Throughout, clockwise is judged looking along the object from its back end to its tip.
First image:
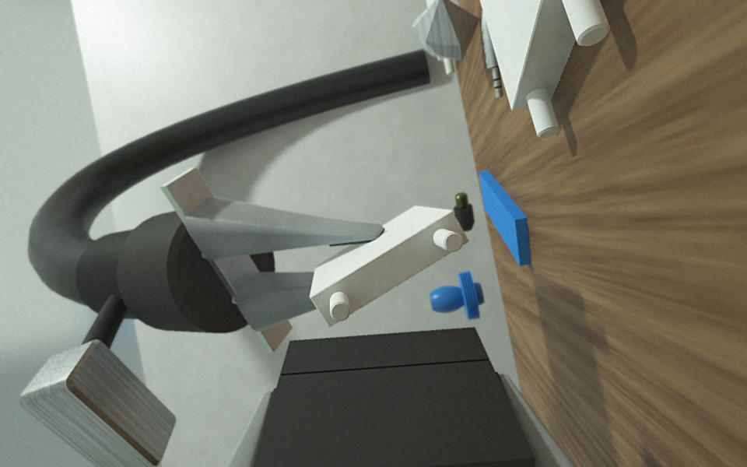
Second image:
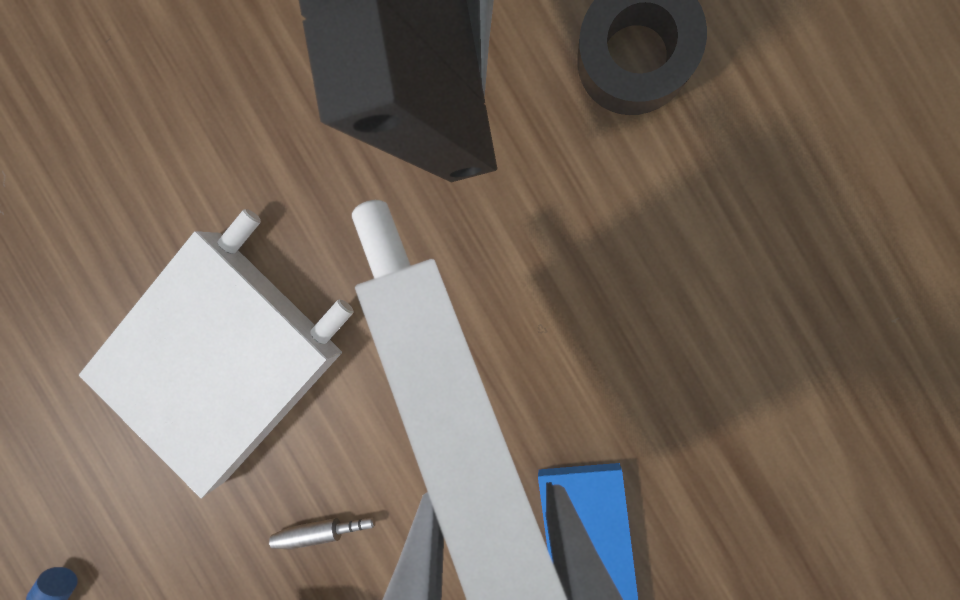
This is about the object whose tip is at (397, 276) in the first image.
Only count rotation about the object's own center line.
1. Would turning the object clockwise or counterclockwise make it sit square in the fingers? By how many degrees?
Counterclockwise, 6°
